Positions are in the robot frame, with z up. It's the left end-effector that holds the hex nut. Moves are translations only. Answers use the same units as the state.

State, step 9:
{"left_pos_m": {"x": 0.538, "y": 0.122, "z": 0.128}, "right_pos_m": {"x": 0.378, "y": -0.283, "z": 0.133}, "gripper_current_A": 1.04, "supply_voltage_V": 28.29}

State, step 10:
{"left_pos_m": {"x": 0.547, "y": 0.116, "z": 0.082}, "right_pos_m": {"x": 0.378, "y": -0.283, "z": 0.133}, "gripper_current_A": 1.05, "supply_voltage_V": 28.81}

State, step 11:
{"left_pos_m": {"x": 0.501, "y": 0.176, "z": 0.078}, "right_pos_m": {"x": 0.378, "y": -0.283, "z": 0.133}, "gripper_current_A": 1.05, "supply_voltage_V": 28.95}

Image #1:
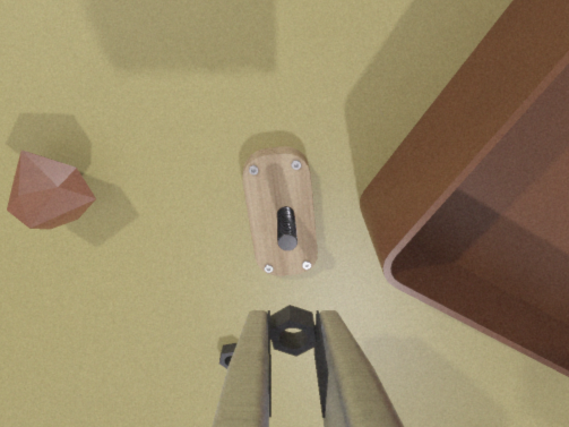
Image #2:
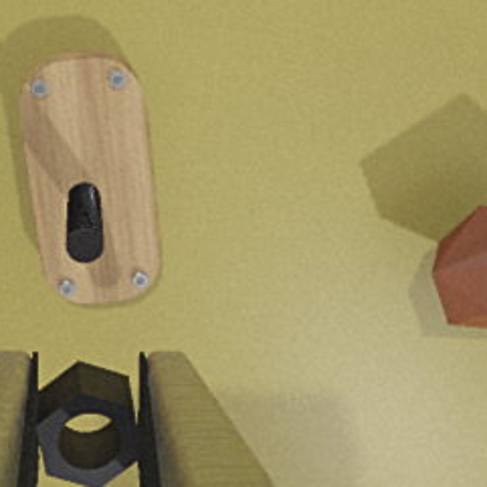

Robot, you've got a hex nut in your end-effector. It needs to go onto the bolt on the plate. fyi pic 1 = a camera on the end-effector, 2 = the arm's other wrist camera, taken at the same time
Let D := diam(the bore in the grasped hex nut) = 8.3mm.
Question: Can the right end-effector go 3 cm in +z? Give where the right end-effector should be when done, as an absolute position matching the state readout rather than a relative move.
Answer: {"x": 0.378, "y": -0.283, "z": 0.163}

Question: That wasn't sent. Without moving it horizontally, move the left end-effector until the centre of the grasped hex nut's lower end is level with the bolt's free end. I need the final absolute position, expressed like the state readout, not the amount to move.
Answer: {"x": 0.501, "y": 0.176, "z": 0.034}

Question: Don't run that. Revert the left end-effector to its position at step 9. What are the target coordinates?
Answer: {"x": 0.538, "y": 0.122, "z": 0.128}
